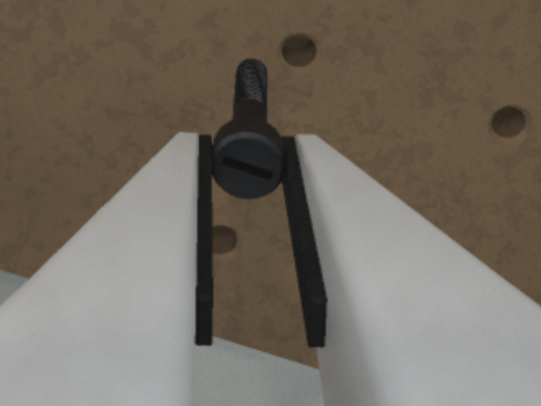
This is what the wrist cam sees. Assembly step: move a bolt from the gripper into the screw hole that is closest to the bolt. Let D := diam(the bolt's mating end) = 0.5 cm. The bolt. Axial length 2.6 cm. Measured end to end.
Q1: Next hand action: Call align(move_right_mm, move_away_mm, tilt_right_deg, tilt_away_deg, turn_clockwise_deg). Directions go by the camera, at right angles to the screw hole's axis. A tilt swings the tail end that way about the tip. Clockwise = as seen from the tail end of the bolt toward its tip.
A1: align(8.0, -0.1, 4, 1, 0)
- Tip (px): (251, 72)
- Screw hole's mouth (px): (299, 53)
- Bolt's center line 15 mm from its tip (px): (249, 123)
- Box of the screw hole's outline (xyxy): [282, 37, 317, 69]
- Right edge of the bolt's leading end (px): (267, 70)
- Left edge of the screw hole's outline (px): (282, 56)
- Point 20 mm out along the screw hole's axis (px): (316, 120)
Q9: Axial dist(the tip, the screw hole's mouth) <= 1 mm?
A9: No
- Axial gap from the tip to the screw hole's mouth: 3.2 mm
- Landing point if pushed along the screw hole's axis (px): (250, 62)
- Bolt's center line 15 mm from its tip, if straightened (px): (257, 123)
